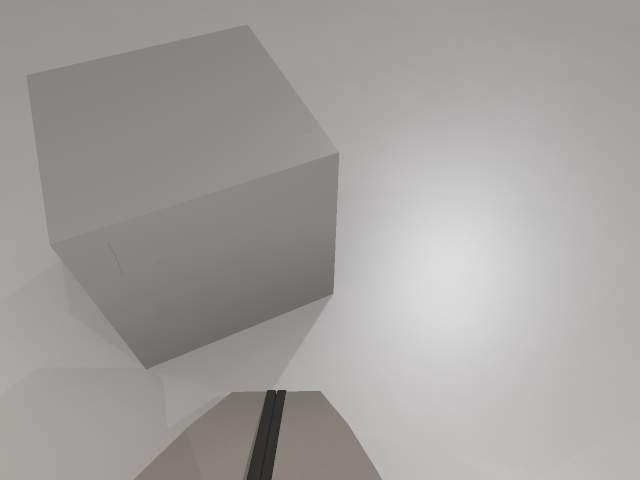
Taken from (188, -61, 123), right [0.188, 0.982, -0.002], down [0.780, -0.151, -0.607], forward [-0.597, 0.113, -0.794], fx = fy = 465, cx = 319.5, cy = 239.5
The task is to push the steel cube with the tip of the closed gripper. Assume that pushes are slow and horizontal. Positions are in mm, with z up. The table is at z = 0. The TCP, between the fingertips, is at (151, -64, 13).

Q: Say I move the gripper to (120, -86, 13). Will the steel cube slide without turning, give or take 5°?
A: No
